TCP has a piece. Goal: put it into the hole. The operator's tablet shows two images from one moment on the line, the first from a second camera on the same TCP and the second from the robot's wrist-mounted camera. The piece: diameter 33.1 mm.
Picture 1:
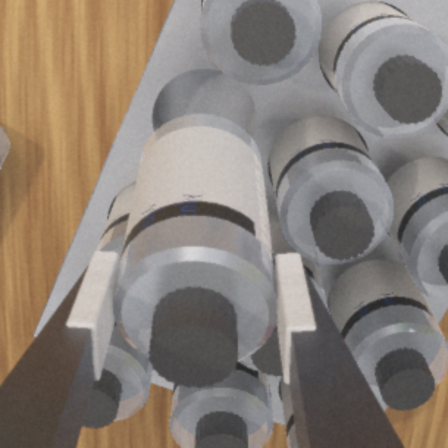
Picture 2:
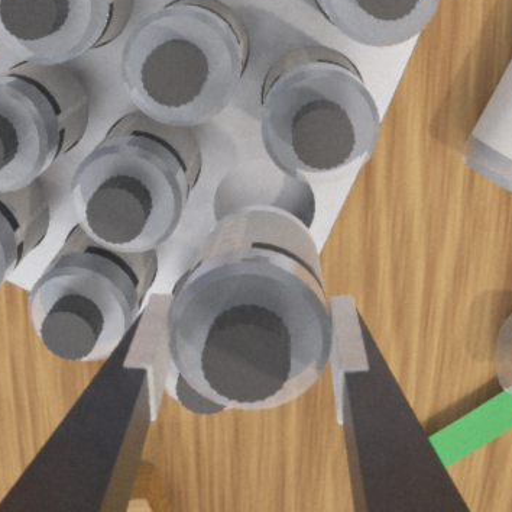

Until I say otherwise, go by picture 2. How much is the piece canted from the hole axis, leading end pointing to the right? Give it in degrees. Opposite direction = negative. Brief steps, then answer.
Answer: Leading end at (260, 259)
50 mm back along its center line: (252, 315)
If it were straight, that would be at (254, 345)
The difference has a component of 4.0 px to the left
At about 4.52 px/mm, that's 4.0 / 4.52 = 0.9 mm
Its back end leans asin(0.9 / 50) = 1° that way, so its leading end points to the right
Final answer: 1

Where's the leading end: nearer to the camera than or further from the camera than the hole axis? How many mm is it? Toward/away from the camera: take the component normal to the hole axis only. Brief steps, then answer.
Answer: Picture 2: leading end at (260, 259), hole at (264, 207)
Picture 1: leading end at (201, 164), hole at (204, 119)
Let g be the gap along the axis, d the offset away from picture 2's camera, and s the offset to the right in picture 2
s ≈ -0.3 mm
In picture 2 it looks 15.4 mm out along the axis: 0.33 g + 0.94 d = 15.4
In picture 1 it looks 12.7 mm out along the axis: 0.28 g - 0.96 d + 0.03 s = 12.7
Solving: g = 46.1 mm, d = 0.2 mm
Final answer: 0.2 mm further

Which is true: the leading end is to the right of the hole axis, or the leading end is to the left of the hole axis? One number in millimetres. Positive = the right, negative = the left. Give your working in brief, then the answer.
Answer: Leading end at (260, 259), hole at (264, 207)
Gap along the axis ≈ 46.3 mm
Pushed straight in, it lands at (263, 207)
Its miss has a component of 1.0 px to the left
Scale that way ≈ 2.91 px/mm
Offset = 1.0 / 2.91 = 0.3 mm
Final answer: -0.3

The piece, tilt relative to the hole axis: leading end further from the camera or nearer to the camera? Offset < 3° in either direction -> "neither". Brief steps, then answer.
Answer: If it were straight, the piece would be seen about 23° from end-on
It's seen about 15° from end-on
Its back end leans 23 - 15 = 8° nearer to the camera, so its leading end points further from the camera
Final answer: Further
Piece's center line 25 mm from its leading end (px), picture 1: (199, 211)
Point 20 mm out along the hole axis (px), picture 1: (202, 136)
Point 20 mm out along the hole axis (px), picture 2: (263, 227)
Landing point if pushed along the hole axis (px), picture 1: (205, 119)
